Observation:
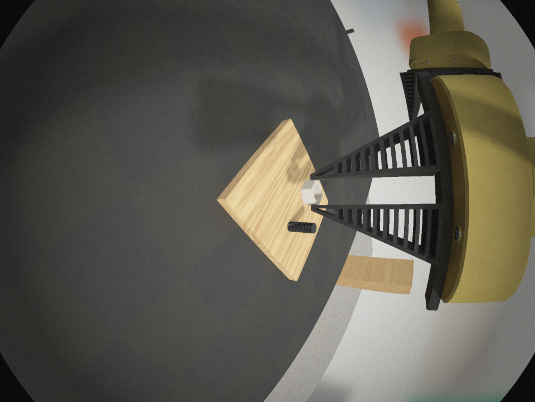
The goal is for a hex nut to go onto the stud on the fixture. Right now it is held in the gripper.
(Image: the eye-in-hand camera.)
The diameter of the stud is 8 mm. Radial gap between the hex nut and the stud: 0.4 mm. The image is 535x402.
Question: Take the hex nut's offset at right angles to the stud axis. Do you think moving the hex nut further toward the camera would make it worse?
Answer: Yes
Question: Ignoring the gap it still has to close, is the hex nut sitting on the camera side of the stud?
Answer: Yes
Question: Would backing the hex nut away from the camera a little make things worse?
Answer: No
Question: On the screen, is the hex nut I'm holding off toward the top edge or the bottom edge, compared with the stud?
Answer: top
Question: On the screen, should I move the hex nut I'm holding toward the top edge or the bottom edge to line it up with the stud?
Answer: bottom
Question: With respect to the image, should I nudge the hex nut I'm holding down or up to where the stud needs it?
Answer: down
